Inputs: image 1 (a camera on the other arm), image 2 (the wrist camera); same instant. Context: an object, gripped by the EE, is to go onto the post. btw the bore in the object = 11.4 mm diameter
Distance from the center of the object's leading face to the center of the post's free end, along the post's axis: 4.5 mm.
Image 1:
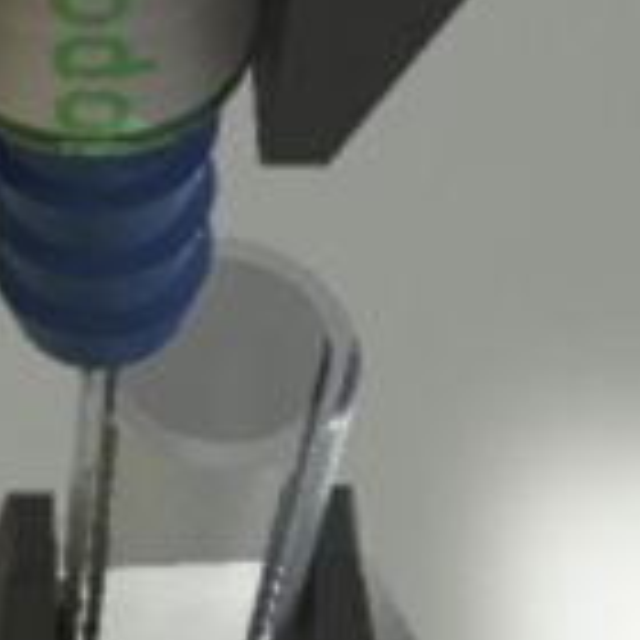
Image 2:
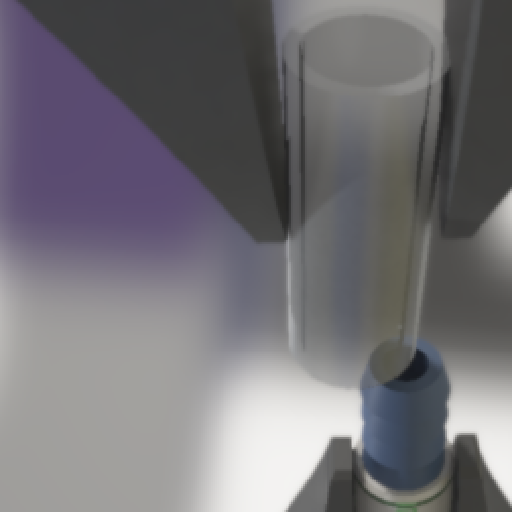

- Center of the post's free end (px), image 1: (99,297)
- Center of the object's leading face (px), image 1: (220,347)
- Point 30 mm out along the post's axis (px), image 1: (105,576)
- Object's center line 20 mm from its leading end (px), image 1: (188,533)
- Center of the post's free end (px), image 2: (405,363)
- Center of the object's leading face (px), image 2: (352,340)
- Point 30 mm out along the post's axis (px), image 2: (410,161)
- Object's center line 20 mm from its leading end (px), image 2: (359,207)
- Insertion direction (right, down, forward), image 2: [0.03, 0.70, 0.71]
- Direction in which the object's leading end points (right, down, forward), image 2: [-0.03, 0.70, 0.71]
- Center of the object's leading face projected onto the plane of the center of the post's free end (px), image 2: (353,365)
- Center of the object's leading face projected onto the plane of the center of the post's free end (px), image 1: (223,296)
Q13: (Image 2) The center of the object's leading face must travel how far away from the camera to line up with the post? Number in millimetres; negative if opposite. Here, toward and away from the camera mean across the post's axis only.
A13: 0
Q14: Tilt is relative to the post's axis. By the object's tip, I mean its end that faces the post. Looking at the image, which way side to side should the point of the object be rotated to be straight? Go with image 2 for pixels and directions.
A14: Right
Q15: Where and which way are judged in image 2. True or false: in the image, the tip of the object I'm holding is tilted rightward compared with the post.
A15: False
